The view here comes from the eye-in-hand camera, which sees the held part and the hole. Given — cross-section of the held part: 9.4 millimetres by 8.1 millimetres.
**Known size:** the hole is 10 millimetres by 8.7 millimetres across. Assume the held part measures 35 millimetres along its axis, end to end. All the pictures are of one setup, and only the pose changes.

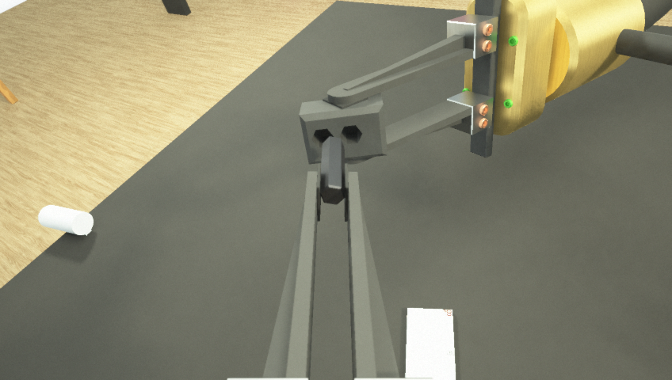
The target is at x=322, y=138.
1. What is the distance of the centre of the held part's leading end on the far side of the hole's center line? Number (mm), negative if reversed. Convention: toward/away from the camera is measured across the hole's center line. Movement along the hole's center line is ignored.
-1.9

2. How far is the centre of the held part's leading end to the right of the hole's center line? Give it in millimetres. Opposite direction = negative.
4.7

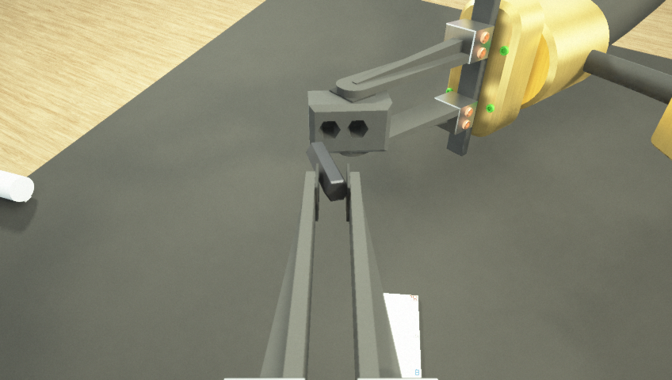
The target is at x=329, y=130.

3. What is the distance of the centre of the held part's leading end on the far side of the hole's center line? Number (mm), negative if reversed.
2.4

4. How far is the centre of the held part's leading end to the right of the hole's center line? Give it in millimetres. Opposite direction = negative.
-6.5

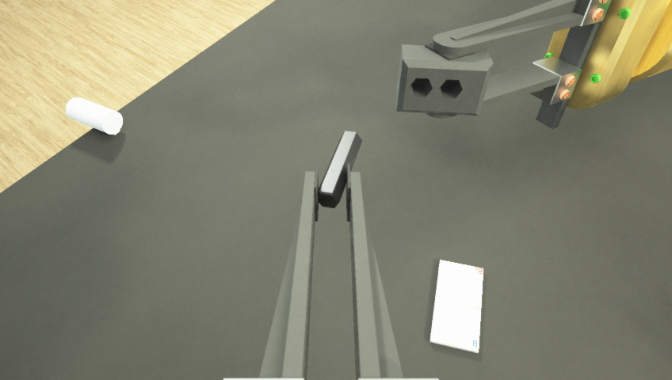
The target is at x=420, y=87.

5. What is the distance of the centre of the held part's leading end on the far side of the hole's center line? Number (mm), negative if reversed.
10.9

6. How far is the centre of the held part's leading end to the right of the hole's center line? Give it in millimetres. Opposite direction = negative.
-28.7
